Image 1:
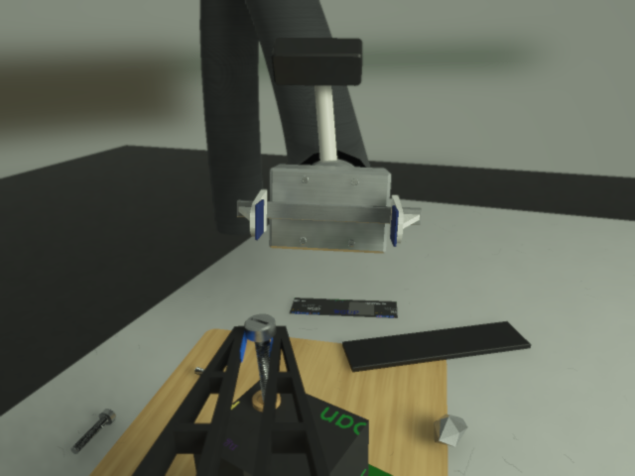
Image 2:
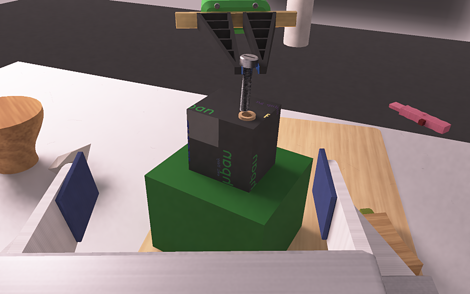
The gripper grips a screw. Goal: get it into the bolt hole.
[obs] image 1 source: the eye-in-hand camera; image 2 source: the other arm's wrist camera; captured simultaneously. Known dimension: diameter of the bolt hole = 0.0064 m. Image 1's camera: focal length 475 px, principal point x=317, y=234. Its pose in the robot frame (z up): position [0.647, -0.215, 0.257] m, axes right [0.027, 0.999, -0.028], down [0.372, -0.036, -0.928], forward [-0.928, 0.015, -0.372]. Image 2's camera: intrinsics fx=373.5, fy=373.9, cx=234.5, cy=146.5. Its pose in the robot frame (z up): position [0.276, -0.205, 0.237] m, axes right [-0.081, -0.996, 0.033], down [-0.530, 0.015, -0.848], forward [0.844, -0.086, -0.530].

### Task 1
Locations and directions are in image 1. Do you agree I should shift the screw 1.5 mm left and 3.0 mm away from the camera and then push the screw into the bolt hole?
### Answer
No. Tilt the screw's back end 2.4° right, pivoting on its leading end. Then make that move, and push it straight in.

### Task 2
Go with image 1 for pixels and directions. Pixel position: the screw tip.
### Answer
x=270, y=399

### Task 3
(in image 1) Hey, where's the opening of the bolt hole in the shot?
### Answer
x=266, y=398

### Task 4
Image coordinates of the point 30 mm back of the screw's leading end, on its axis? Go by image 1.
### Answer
x=261, y=335

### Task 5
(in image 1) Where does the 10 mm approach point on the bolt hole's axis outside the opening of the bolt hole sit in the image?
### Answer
x=264, y=377

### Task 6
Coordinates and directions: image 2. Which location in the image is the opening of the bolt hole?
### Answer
x=247, y=114

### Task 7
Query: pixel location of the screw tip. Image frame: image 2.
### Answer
x=244, y=110

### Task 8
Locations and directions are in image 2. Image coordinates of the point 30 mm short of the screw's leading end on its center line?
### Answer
x=248, y=66

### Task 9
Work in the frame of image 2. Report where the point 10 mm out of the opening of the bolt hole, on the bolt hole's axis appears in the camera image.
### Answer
x=248, y=100

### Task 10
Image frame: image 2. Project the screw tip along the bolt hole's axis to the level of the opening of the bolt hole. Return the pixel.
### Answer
x=244, y=112

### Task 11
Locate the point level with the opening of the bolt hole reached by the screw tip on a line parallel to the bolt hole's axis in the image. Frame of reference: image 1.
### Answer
x=270, y=402

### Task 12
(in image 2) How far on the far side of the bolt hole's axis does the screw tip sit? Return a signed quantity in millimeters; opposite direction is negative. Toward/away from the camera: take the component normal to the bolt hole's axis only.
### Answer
2.5

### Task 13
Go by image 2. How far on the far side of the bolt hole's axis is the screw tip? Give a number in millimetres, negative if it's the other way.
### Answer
2.5
